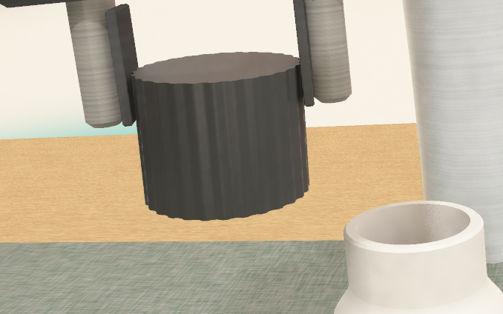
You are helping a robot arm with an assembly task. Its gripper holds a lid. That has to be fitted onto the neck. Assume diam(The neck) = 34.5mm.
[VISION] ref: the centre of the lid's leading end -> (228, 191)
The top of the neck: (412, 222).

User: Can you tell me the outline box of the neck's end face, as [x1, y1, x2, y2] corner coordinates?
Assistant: [346, 200, 480, 248]
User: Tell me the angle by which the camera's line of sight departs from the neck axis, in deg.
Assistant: 70
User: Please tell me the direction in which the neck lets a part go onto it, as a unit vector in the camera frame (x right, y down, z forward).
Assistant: [0.09, 0.98, 0.20]
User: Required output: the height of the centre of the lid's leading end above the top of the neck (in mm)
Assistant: 12.4
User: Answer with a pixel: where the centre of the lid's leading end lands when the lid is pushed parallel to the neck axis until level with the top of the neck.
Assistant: (234, 239)
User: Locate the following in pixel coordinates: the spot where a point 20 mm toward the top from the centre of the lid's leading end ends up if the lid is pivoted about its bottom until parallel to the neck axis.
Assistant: (217, 111)
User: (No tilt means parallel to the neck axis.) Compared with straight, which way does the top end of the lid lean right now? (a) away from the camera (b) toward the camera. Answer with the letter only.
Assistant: b
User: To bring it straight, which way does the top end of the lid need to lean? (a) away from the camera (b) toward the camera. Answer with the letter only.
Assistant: a
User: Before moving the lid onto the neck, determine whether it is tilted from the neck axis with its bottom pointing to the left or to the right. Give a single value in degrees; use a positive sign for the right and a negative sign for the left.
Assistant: -3
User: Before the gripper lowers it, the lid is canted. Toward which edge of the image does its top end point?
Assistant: Right
